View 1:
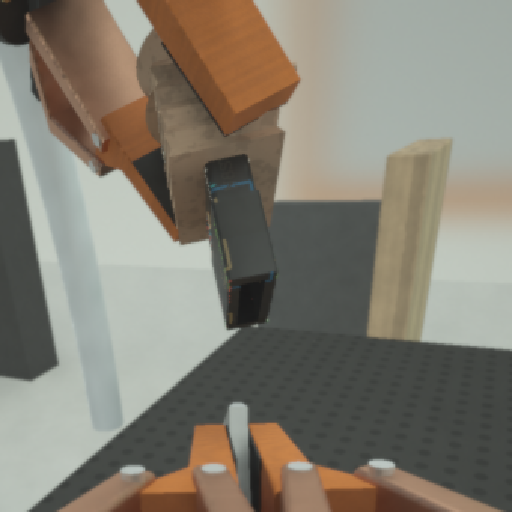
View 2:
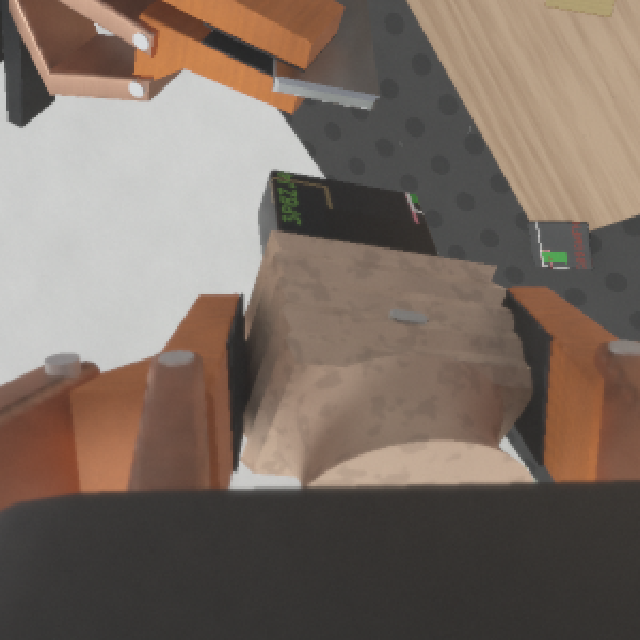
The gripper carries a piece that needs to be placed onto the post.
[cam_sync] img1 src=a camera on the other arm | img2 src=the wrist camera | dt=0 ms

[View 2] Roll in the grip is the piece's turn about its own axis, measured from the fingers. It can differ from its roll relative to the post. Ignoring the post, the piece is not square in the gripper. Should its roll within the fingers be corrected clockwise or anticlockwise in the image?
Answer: Anticlockwise

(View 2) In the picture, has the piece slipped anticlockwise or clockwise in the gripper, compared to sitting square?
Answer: clockwise

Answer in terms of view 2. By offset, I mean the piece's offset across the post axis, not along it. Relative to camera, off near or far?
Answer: Far

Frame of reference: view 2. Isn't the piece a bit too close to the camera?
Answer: No

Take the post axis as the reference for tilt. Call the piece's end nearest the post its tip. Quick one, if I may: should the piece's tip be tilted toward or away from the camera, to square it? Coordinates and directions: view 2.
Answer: Toward

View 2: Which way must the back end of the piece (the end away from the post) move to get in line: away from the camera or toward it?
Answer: Away from the camera

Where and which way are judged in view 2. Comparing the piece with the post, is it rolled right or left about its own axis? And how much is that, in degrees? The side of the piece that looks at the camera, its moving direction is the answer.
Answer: 2° right

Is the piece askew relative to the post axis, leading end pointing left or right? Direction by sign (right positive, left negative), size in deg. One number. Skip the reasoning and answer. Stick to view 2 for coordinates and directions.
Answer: -6

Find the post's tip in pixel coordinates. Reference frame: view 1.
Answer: (234, 411)

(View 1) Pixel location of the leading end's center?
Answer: (249, 304)

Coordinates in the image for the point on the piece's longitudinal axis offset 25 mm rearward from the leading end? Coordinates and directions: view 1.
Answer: (231, 224)

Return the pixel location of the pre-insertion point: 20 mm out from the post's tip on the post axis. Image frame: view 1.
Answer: (231, 340)

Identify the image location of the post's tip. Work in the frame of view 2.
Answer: (326, 96)

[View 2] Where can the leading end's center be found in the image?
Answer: (337, 205)

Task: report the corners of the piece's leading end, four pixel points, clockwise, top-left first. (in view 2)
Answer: (270, 168), (418, 194), (398, 239), (256, 216)

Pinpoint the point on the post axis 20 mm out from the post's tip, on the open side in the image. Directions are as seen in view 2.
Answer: (329, 151)

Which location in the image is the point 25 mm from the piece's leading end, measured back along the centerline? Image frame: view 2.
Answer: (354, 278)

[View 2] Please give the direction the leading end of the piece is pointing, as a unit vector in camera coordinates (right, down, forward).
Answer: [-0.10, -0.67, 0.73]

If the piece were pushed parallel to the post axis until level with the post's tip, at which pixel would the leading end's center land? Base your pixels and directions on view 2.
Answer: (331, 117)

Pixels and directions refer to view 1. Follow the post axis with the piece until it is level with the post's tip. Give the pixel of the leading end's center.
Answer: (253, 413)

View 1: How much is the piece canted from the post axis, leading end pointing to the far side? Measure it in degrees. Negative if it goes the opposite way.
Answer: -2

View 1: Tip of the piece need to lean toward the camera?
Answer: No
